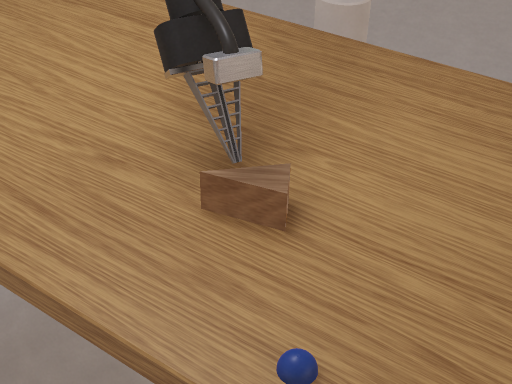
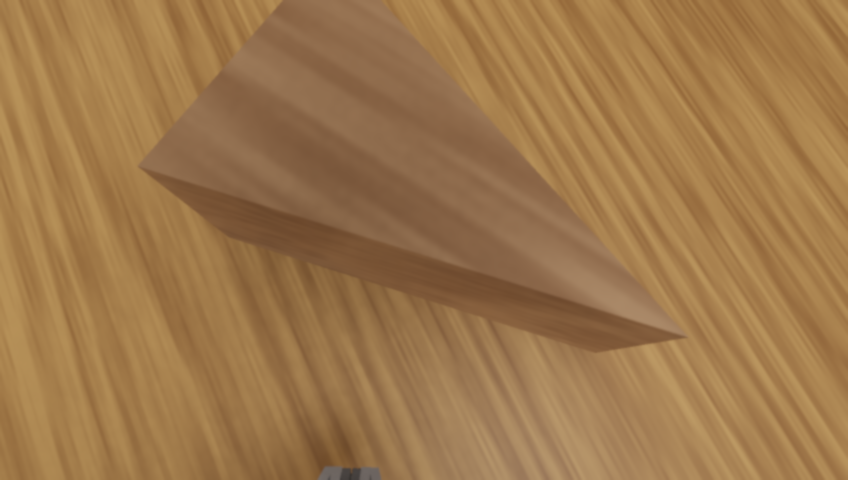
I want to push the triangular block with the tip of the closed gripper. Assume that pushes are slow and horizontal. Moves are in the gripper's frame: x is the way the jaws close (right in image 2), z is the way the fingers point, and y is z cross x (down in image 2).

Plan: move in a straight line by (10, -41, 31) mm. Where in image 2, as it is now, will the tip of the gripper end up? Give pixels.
(420, 183)

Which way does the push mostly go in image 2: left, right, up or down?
up

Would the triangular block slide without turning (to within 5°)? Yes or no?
No
